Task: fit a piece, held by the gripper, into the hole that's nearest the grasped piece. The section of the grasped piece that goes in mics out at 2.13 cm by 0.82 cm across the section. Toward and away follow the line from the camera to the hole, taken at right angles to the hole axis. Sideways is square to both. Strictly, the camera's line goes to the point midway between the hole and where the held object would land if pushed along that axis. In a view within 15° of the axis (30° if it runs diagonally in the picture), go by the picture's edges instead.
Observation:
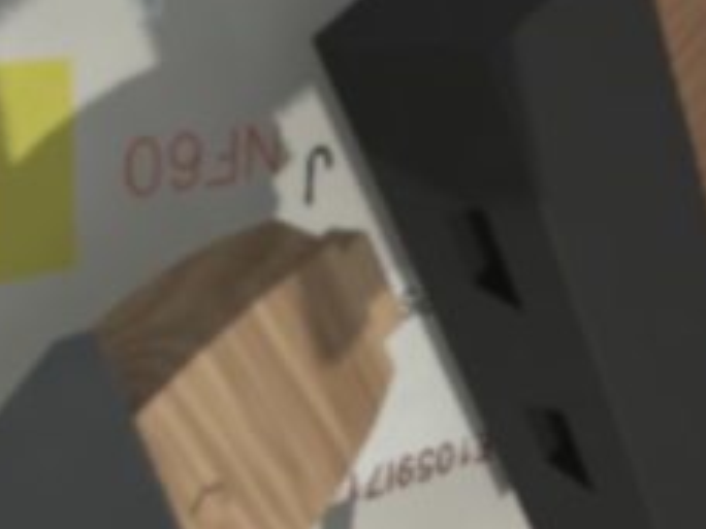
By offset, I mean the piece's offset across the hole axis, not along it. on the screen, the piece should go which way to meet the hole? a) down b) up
a
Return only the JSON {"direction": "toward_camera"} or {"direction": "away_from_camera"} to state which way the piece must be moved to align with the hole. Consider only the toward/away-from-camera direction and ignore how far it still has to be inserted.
{"direction": "away_from_camera"}
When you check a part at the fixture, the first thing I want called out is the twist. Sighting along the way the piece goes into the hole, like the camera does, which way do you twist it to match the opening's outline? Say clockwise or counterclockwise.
counterclockwise
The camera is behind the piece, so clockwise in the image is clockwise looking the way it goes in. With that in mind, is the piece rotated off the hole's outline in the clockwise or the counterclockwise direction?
It's rotated off in the clockwise direction.
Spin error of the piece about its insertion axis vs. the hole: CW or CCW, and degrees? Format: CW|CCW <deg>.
CW 7
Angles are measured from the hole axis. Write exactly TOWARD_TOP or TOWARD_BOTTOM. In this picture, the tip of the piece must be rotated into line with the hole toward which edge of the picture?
TOWARD_BOTTOM
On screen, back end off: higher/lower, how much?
Lower, 2°
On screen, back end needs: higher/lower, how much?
Higher, 2°
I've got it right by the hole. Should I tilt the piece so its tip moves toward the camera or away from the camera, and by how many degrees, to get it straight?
Tip away from the camera, 3°
